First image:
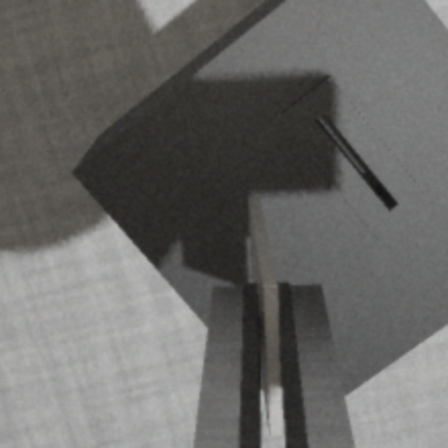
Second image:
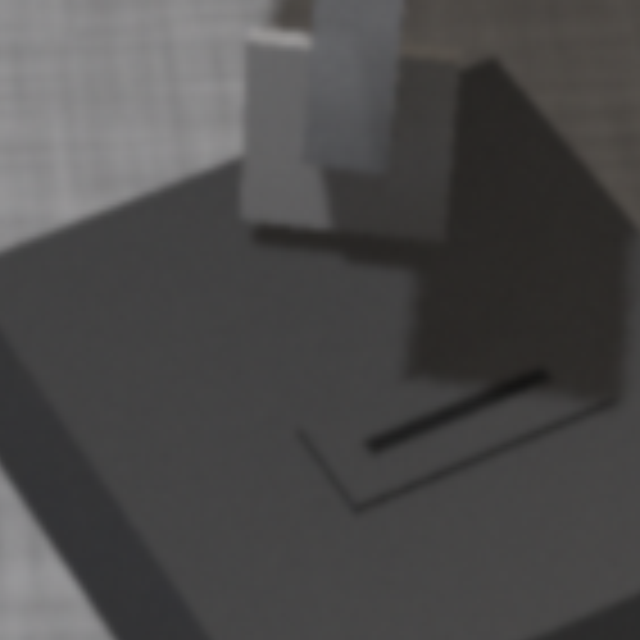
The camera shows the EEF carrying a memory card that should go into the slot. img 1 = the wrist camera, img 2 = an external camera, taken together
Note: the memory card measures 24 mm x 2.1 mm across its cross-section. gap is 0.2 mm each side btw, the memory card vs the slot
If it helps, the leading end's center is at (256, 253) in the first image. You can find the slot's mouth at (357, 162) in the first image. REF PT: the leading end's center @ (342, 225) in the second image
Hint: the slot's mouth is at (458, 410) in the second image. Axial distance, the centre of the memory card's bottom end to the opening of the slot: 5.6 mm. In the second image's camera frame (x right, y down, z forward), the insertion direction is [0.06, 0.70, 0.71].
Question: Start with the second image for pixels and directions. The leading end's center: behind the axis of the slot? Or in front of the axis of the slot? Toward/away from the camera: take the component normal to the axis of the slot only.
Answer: Behind
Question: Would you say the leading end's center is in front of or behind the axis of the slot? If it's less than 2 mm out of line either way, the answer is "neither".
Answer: Behind
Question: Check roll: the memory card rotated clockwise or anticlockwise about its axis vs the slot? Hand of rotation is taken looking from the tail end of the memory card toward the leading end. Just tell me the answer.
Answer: Clockwise
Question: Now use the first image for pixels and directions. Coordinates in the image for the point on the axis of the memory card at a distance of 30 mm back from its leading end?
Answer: (272, 353)
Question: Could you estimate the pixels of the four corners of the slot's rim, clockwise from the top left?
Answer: (315, 121), (325, 113), (399, 204), (389, 211)
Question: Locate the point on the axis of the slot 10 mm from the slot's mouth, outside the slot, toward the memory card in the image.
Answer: (368, 181)
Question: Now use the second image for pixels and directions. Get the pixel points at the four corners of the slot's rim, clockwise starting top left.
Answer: (361, 441), (542, 365), (553, 380), (372, 455)
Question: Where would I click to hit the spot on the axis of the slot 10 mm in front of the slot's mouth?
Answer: (464, 354)
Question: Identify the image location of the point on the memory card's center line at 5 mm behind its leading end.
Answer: (344, 197)
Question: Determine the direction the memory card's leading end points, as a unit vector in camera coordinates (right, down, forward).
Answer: [0.07, 0.68, 0.73]
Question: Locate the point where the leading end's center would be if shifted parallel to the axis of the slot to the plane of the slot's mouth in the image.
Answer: (340, 256)
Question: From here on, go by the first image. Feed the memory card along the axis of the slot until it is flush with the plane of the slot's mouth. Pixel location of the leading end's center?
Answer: (254, 240)
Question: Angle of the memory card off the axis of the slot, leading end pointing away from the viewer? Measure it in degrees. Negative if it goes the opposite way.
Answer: -1
